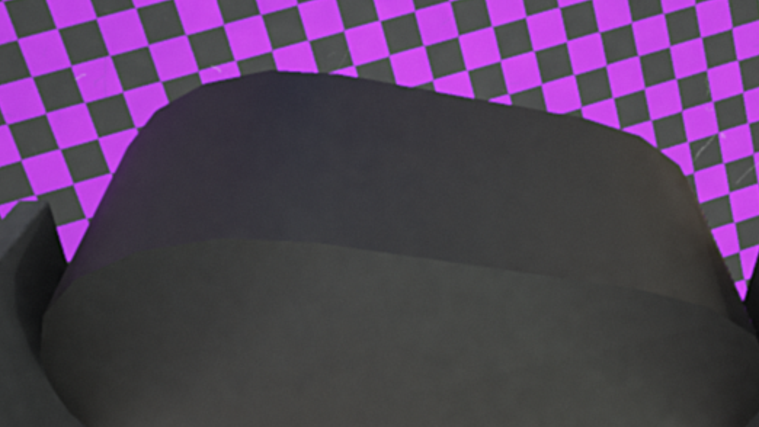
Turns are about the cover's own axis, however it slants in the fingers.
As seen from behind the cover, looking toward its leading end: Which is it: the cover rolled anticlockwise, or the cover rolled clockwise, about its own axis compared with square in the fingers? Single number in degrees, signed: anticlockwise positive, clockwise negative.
-13

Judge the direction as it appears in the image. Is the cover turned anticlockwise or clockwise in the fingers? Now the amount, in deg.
13 degrees clockwise

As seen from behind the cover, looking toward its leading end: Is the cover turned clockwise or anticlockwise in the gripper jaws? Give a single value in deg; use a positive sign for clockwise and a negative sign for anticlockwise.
+13
